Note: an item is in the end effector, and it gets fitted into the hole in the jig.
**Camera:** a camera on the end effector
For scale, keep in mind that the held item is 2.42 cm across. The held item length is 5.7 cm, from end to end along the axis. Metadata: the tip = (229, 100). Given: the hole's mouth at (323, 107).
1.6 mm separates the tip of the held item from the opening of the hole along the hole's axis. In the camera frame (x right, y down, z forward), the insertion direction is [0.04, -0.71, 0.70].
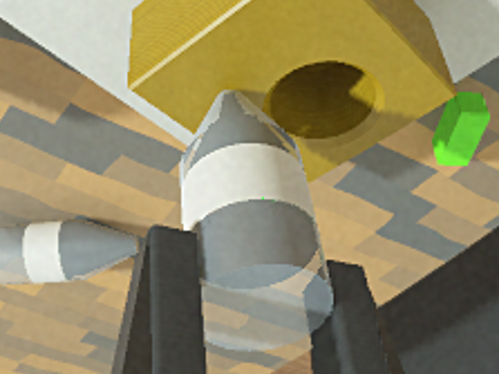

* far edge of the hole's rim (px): (326, 143)
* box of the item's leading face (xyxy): [216, 89, 243, 110]
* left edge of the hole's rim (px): (270, 114)
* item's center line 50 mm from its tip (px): (257, 279)
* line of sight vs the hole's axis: 46°
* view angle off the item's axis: 38°
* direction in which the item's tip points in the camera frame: [-0.01, -0.63, 0.78]
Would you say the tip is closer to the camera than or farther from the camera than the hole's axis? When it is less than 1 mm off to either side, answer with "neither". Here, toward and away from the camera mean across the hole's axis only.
closer
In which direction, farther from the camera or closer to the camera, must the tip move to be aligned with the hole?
farther
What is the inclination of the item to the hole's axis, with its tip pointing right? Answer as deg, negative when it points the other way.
-4
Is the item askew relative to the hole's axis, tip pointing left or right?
left
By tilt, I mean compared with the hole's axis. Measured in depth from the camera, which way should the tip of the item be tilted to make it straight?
Toward the camera
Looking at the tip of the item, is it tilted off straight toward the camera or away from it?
Away
